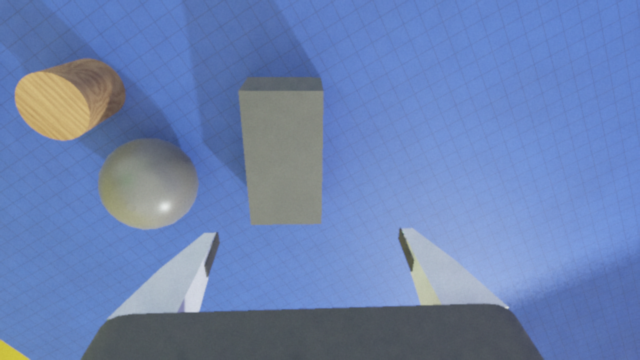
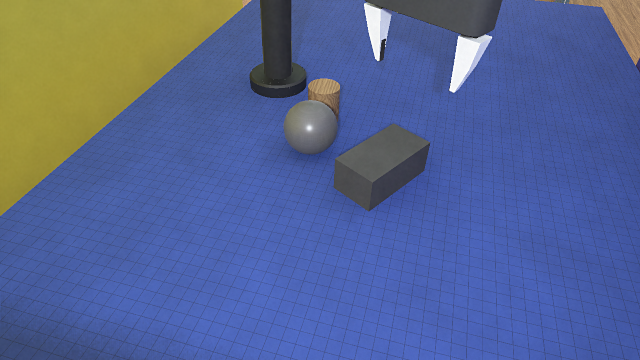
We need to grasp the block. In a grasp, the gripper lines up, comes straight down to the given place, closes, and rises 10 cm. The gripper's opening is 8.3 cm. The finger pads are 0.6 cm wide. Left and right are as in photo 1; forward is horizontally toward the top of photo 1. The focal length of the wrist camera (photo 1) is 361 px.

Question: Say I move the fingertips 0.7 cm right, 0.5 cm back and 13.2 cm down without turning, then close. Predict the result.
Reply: A finger hits the block on the way in.

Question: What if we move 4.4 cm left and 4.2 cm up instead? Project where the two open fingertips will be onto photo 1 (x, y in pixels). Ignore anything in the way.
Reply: (69, 310) and (305, 303)

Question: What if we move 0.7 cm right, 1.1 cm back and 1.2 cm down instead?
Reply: (240, 240) and (404, 236)
